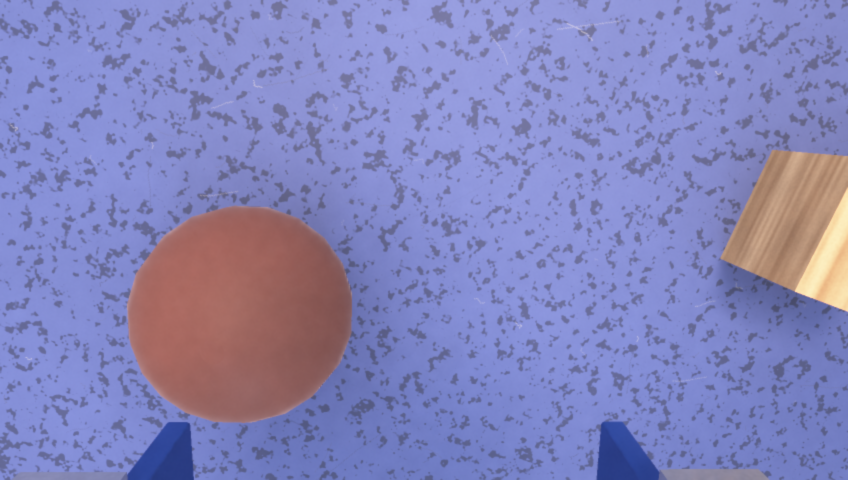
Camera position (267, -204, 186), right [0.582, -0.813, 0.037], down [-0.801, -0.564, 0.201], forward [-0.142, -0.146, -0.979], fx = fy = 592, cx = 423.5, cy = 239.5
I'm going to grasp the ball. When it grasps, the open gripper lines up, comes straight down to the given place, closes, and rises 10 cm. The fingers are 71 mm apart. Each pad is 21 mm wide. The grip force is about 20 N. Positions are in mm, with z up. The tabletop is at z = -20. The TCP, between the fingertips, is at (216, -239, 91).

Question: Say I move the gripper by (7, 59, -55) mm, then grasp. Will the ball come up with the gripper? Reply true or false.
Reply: false
